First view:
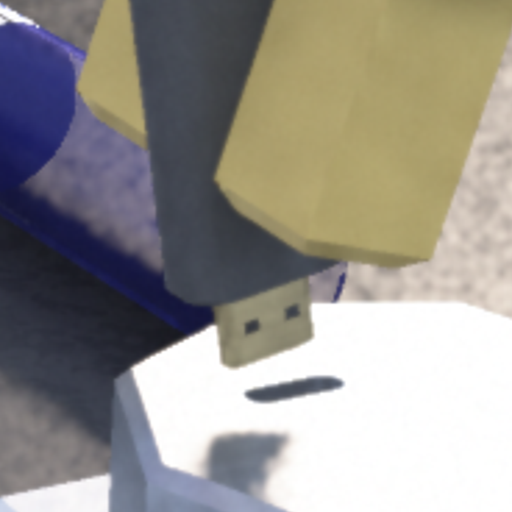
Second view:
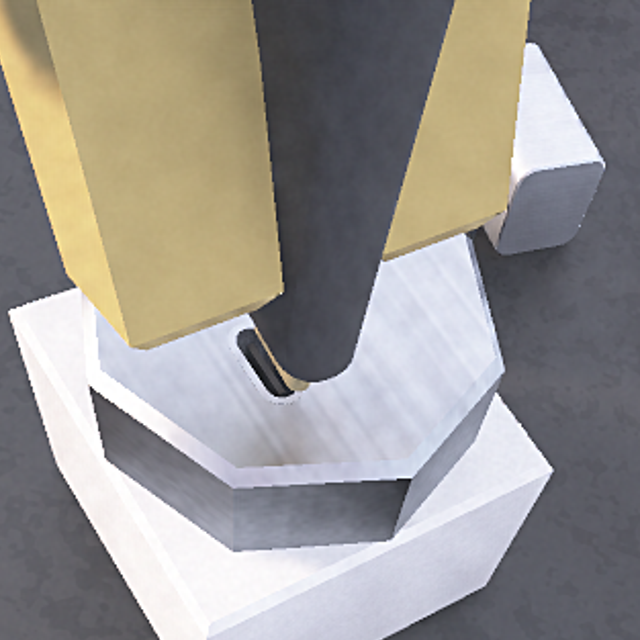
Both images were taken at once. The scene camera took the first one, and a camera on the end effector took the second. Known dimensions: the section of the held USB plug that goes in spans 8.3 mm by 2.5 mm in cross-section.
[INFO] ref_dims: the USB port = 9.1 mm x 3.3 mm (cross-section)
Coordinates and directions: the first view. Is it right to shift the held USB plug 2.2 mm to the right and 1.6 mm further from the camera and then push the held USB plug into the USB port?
No. Swing the held USB plug's upper end 9° to the right and 2° further from the camera, pivoting on its tip. Then make that move, and slide it straight in.

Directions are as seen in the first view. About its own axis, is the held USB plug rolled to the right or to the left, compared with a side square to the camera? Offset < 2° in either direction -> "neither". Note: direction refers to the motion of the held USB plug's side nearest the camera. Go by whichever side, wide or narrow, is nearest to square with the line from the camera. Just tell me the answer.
Right
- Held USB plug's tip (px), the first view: x=268, y=352
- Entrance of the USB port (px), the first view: x=294, y=389
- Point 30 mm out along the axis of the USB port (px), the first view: x=317, y=29
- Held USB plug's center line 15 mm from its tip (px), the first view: x=247, y=176
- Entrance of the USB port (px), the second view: x=266, y=362
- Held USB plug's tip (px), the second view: x=282, y=355
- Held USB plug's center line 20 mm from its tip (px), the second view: x=305, y=194
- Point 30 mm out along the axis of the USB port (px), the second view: x=283, y=41
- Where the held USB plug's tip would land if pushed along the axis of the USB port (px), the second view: x=280, y=382
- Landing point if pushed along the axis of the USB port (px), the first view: x=265, y=396
